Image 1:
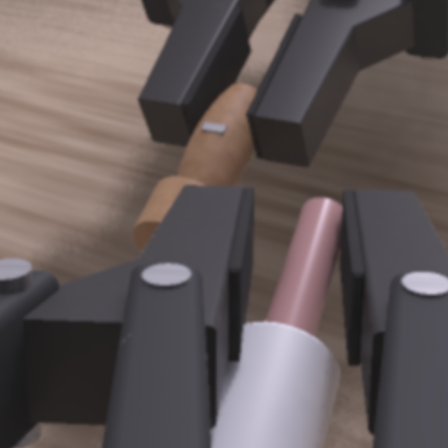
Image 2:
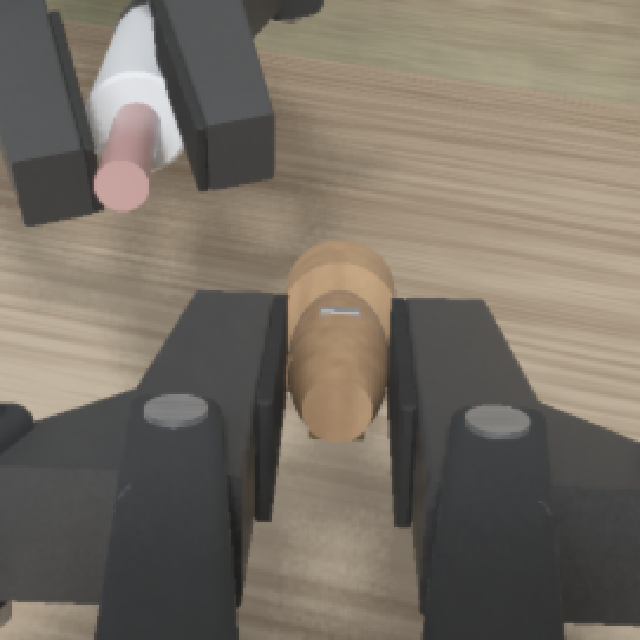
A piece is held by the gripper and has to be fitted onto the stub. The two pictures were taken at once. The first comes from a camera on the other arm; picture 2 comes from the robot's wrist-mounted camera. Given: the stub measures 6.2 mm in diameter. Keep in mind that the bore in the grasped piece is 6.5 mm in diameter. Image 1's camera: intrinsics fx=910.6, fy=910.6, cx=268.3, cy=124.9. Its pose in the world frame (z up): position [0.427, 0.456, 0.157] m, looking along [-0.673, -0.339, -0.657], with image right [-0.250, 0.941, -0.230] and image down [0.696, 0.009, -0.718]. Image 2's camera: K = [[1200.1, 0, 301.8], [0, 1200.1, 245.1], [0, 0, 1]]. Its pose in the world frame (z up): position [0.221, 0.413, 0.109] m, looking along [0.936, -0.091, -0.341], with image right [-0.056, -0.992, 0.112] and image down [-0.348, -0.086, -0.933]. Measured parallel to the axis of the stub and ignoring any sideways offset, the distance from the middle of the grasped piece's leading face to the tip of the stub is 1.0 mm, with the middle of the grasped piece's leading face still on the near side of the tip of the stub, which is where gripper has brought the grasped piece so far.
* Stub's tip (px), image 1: (324, 214)
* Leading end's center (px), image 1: (170, 249)
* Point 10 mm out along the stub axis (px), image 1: (340, 162)
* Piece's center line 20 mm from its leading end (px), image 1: (219, 151)
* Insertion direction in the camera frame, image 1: [-0.26, 0.66, -0.71]
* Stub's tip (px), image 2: (121, 185)
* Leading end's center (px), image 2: (340, 290)
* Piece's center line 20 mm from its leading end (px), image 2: (338, 356)
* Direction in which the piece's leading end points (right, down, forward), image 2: [0.04, -0.30, 0.95]
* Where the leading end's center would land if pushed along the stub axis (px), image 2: (339, 286)
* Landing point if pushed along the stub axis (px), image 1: (168, 254)

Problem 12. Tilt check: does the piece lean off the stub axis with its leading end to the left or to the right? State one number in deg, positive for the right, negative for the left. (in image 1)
-2.7

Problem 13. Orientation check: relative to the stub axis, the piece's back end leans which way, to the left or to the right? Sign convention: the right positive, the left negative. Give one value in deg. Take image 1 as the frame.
2.7

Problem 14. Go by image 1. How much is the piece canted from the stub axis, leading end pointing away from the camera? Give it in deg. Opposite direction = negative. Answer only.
7.4

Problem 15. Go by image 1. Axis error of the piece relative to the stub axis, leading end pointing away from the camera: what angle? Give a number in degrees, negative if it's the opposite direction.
7.4

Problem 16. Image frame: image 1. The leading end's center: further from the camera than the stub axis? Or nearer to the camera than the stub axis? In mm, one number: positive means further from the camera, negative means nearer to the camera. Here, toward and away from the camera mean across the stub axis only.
21.3
